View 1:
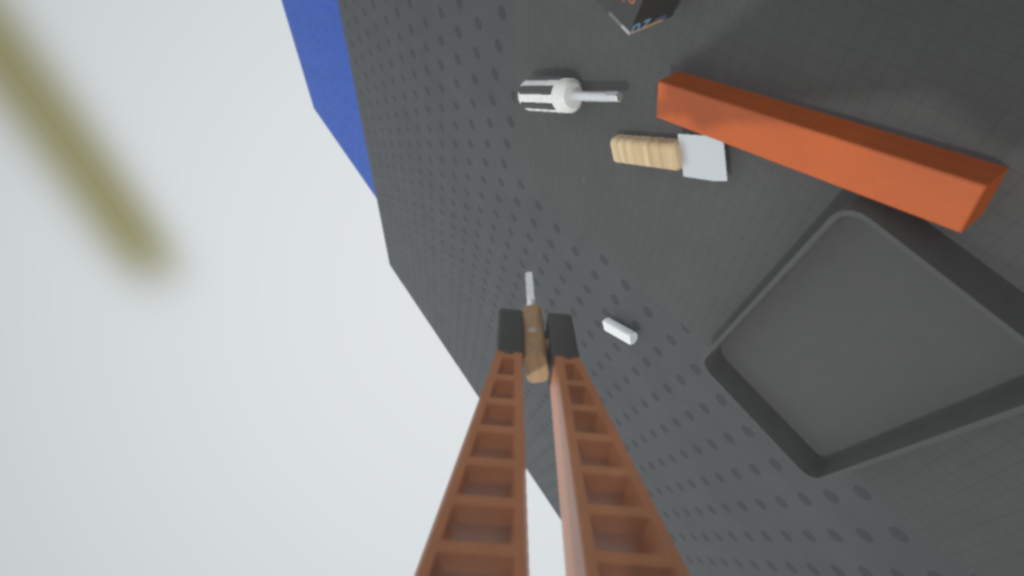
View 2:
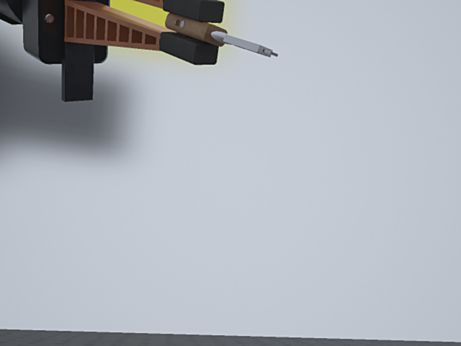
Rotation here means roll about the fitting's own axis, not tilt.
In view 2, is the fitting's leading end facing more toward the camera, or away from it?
toward

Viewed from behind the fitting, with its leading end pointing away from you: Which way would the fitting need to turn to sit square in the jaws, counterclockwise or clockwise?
clockwise

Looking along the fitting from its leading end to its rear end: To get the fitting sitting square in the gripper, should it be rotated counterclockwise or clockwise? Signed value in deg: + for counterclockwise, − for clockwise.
15
